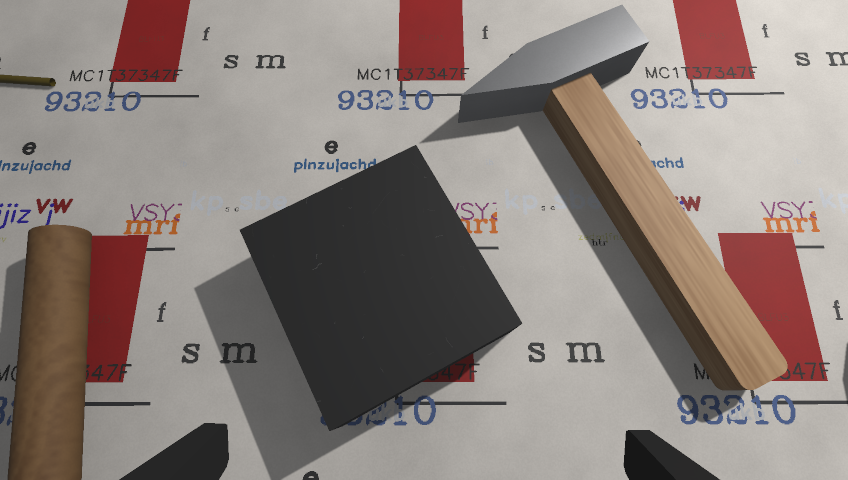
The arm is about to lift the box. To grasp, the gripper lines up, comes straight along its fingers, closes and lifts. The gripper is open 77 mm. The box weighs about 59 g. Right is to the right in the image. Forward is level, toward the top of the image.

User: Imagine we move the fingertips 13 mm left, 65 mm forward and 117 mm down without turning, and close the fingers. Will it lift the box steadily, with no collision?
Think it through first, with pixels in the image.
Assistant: Open fingertips: [314, 267] and [480, 269]
Their height above the table: 7 mm
Way in: a finger hits the box at [291, 287].
Answer: No.
